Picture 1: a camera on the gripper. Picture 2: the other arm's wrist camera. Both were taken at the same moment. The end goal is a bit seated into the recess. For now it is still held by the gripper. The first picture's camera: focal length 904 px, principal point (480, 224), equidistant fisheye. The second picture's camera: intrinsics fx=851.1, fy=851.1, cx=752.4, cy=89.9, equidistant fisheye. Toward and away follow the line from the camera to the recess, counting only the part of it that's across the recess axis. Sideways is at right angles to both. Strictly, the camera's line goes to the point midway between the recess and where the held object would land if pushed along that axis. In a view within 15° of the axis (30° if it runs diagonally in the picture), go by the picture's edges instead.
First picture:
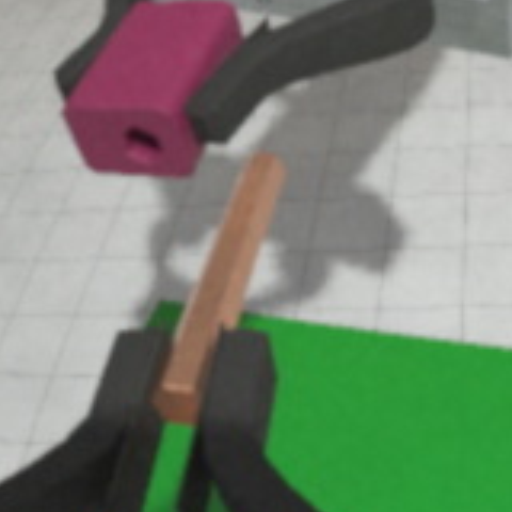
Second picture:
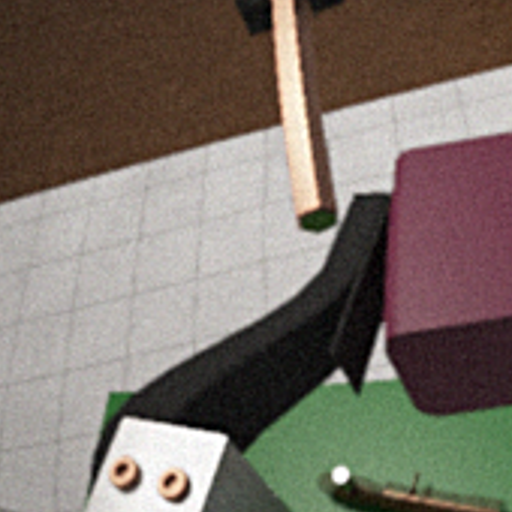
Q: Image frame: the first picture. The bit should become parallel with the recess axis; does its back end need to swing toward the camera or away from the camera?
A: Away
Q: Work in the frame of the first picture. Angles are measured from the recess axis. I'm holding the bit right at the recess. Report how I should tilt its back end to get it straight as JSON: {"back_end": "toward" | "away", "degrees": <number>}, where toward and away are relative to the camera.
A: {"back_end": "away", "degrees": 19}
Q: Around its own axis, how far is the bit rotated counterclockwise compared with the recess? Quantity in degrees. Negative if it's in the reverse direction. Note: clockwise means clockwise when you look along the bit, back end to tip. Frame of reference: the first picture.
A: +20
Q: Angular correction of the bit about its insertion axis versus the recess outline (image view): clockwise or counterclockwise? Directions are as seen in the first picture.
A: clockwise
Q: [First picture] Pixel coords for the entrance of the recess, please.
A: (141, 145)
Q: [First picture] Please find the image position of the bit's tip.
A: (264, 168)
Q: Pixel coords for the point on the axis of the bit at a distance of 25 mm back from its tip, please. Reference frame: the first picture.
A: (239, 236)
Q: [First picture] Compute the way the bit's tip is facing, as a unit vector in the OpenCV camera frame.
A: [-0.02, -0.53, 0.85]
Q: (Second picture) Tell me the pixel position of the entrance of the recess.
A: (464, 188)
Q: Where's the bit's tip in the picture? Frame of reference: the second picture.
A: (318, 222)
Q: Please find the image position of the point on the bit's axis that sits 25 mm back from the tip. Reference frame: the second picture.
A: (301, 114)
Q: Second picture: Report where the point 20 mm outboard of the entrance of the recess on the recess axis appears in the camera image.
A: (464, 116)
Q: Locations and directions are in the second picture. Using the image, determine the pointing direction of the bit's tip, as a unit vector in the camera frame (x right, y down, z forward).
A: [0.43, 0.73, -0.54]
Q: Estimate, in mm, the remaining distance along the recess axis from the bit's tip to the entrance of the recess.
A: 1.3 mm
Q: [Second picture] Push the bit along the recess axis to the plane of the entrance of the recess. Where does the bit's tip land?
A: (317, 227)
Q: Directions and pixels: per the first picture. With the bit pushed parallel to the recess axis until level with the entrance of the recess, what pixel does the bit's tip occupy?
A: (266, 163)
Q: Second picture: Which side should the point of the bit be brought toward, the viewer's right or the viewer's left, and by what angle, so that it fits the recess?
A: The viewer's left, 15°
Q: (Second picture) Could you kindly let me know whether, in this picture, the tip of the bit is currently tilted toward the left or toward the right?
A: The tip is tilted toward the right.
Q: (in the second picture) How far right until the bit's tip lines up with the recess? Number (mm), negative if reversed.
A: +24.9
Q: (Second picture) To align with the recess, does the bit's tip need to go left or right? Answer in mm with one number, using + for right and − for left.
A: +24.9
